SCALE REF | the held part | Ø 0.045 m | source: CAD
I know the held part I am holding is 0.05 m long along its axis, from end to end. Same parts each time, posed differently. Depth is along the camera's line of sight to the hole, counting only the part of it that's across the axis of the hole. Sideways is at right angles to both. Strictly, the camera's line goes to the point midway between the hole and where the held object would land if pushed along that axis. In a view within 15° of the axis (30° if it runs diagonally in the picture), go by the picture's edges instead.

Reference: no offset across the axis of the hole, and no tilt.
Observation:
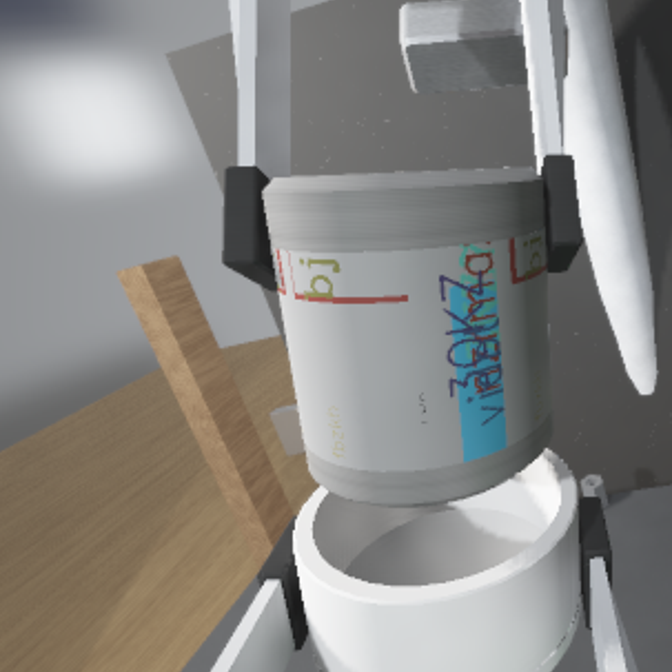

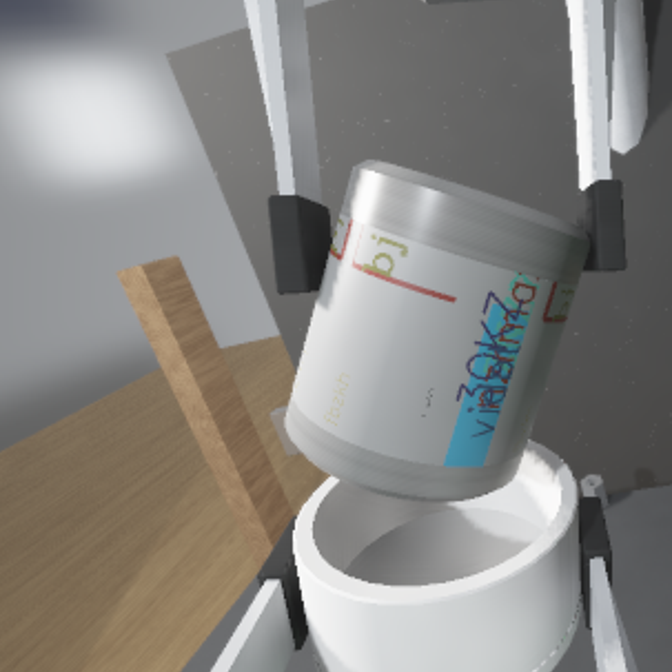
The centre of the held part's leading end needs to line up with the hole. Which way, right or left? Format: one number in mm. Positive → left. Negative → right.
-5.6
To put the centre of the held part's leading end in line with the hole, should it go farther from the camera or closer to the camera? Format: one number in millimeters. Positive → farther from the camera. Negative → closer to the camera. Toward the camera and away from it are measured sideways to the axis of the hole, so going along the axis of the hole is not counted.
-4.0
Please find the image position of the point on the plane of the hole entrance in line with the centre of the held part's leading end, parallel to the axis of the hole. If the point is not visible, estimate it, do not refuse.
(411, 488)

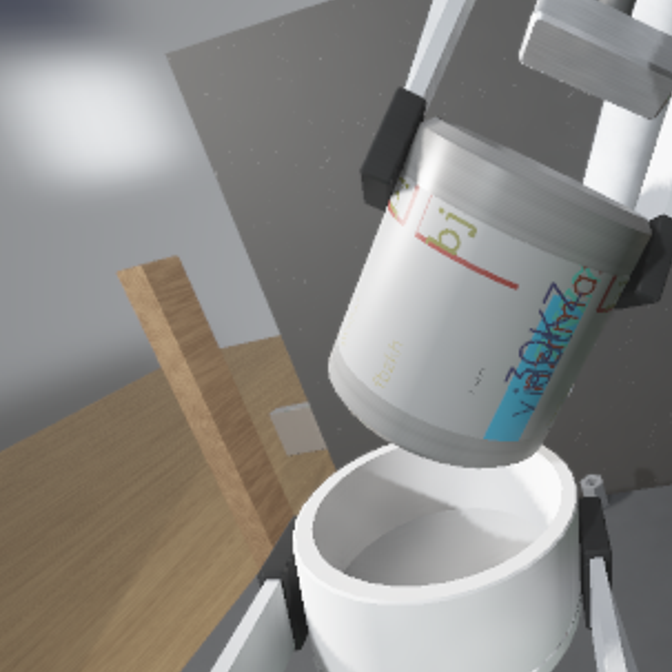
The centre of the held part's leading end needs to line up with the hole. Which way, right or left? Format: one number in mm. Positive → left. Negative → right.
+1.3
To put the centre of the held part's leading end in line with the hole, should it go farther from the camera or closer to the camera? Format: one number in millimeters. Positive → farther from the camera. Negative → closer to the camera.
-7.1
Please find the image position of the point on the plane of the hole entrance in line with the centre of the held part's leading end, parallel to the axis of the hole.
(446, 474)

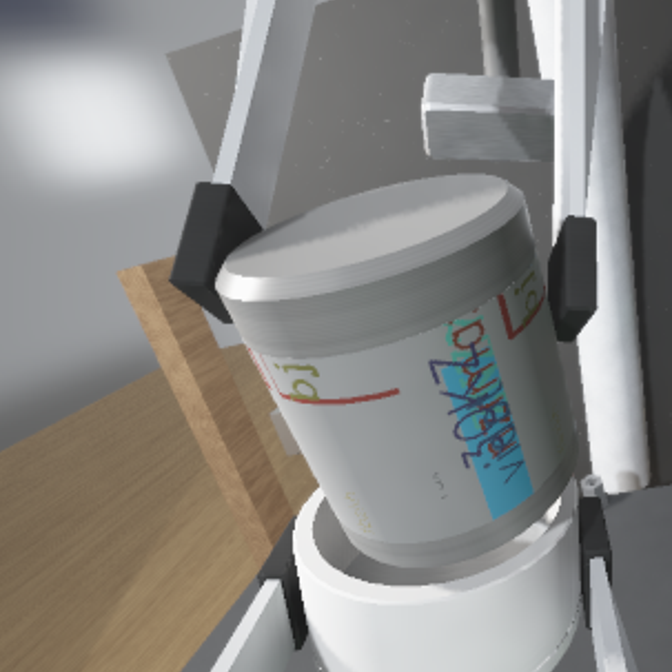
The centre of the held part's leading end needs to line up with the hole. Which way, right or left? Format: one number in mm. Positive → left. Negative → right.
+4.5
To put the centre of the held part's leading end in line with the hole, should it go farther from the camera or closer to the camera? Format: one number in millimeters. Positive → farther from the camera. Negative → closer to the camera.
+3.5
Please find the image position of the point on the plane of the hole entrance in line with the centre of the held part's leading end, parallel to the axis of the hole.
(466, 501)

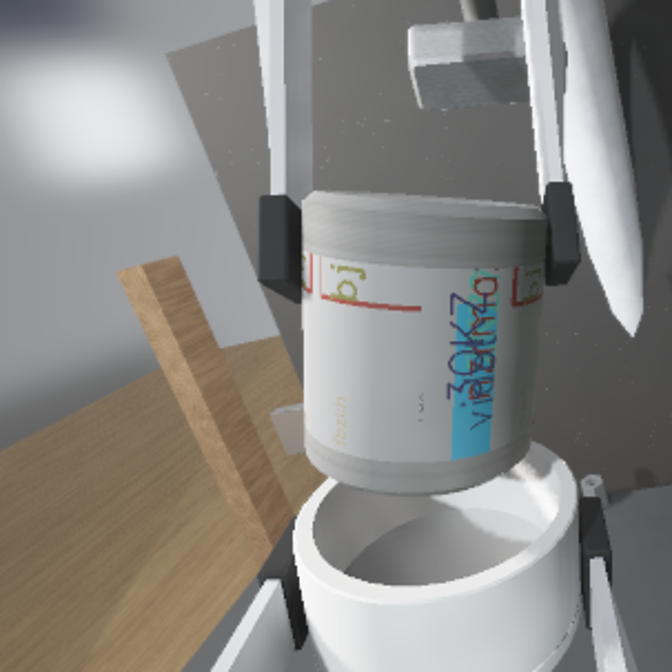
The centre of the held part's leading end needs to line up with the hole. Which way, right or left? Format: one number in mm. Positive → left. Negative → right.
-2.5
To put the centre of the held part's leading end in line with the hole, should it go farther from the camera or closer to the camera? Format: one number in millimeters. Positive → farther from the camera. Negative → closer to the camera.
-9.3
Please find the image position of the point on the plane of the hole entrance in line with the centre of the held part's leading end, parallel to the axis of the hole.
(426, 471)

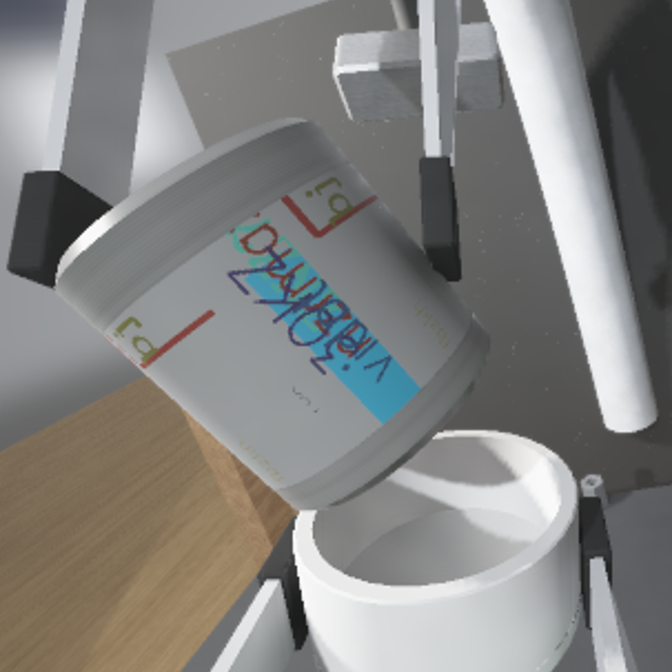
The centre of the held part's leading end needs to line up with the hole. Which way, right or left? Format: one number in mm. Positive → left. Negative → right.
-6.0
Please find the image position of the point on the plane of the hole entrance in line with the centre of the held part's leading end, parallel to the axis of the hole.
(410, 498)

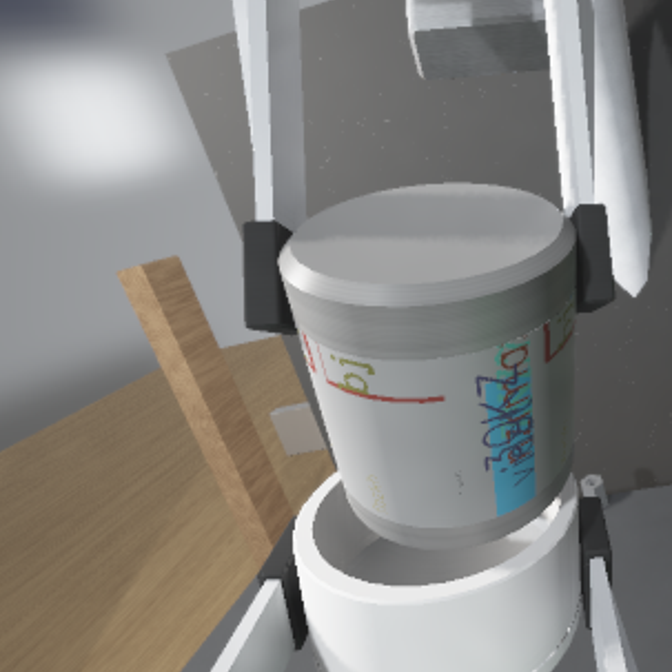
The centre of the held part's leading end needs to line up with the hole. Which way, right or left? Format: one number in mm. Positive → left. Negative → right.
+4.8
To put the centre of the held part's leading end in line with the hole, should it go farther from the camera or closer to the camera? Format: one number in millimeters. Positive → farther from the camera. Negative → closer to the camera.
-3.5
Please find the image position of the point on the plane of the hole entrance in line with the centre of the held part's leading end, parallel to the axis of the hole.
(465, 481)

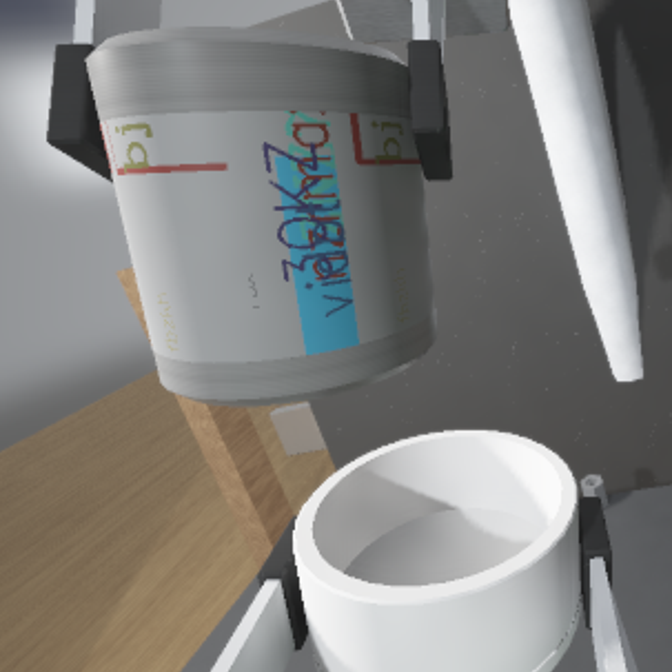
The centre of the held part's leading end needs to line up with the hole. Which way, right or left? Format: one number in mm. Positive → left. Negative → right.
-19.8
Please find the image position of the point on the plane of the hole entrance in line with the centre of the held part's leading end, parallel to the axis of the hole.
(335, 501)
